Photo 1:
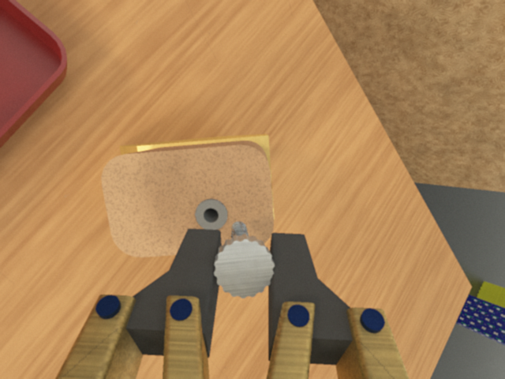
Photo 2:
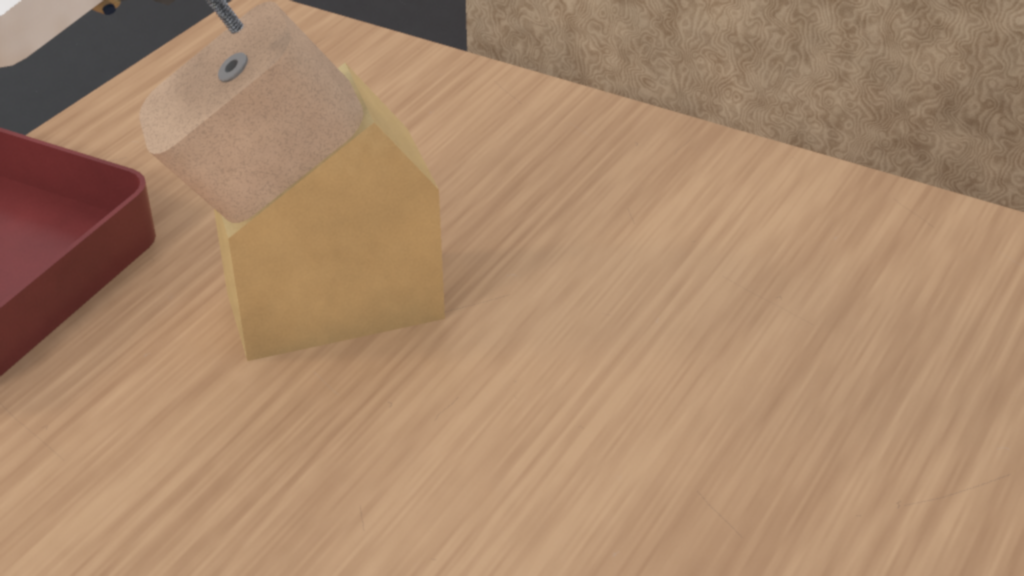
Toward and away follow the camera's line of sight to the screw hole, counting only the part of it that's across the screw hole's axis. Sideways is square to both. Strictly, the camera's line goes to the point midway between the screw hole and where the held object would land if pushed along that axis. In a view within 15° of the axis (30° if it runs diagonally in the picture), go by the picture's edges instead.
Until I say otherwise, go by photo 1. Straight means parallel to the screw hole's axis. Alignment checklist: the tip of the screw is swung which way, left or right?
left
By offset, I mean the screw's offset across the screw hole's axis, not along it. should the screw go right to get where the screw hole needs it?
no
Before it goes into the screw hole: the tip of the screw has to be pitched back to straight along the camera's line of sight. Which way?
Toward the lens
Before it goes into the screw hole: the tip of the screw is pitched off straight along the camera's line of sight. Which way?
Away from the lens
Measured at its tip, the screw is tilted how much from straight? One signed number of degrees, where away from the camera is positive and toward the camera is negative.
+8.4°
